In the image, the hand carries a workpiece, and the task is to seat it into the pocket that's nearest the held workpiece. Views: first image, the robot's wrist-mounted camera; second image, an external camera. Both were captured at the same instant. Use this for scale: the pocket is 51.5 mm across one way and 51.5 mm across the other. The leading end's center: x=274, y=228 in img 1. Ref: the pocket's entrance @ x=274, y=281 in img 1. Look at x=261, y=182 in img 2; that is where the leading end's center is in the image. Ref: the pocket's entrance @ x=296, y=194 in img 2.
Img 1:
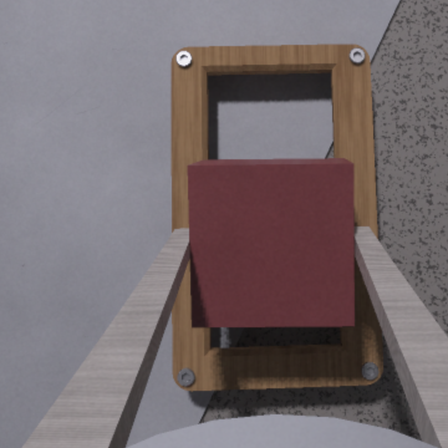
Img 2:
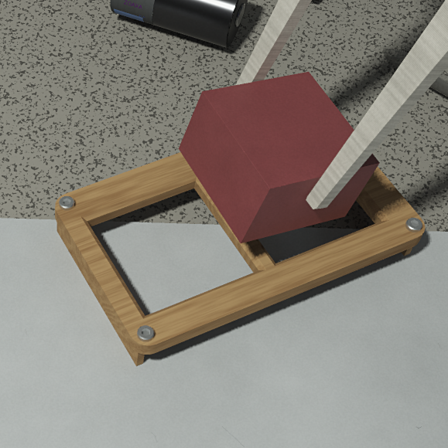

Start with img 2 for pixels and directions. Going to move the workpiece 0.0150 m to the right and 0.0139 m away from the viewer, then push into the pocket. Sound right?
Not yet. Tilt the workpiece's tail end 9.3 deg to the left and 6.0 deg toward the viewer, pivoting on its leading end. Then make that move, and push it straight in.
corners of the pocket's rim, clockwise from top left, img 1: x=207, y=217, x=337, y=214, x=342, y=347, x=209, y=351
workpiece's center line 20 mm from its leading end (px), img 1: x=272, y=239
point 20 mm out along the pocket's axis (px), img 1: x=274, y=286
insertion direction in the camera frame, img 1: [-0.02, 0.11, 0.99]
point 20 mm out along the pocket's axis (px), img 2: x=306, y=163
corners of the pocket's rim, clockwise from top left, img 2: x=212, y=171, x=314, y=134, x=382, y=218, x=276, y=260
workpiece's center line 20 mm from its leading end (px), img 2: x=279, y=148
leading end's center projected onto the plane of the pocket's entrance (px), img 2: x=253, y=209
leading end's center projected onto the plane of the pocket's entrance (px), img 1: x=274, y=229
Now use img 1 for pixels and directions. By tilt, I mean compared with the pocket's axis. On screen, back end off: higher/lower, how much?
Lower, 10.8°
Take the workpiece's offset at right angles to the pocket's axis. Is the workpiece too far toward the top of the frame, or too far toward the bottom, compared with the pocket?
Too far toward the top
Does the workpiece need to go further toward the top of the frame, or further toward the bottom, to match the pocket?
Further toward the bottom
